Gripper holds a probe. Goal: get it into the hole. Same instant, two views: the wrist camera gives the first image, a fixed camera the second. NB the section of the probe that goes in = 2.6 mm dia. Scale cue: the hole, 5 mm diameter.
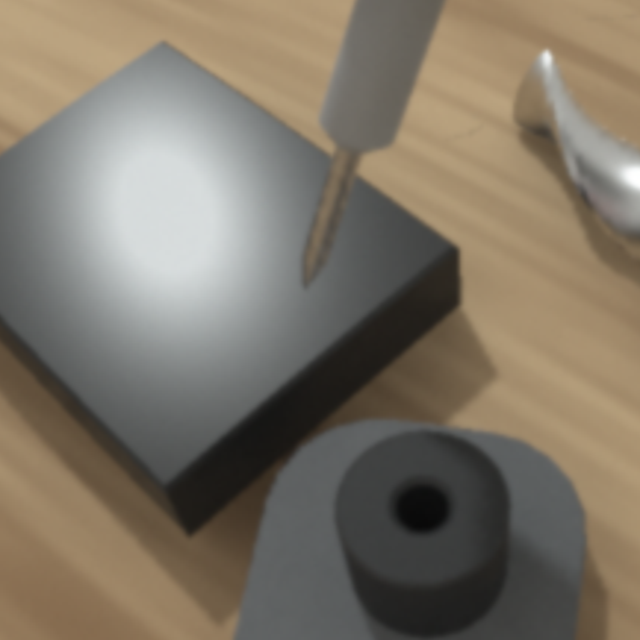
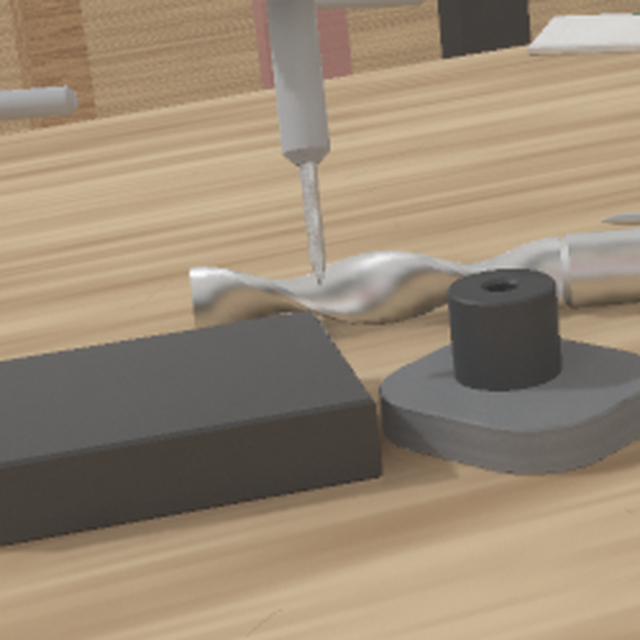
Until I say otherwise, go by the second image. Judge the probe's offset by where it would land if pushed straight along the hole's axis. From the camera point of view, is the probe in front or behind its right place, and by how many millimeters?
Behind, 3.1 mm

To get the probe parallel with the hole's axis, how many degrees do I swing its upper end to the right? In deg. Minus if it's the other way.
1

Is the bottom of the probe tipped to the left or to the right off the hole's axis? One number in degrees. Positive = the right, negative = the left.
1

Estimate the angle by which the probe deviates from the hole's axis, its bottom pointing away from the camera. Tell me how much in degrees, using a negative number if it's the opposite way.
-25
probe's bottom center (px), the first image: (305, 287)
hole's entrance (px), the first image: (422, 505)
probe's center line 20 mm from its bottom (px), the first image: (357, 126)
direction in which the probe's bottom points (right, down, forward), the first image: [-0.29, 0.62, 0.73]
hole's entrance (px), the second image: (501, 284)
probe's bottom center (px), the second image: (320, 285)
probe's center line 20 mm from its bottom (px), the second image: (306, 152)
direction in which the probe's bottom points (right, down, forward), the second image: [0.11, 0.99, -0.02]
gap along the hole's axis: 1.5 mm
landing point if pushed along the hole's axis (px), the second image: (321, 295)
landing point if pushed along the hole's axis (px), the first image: (306, 296)
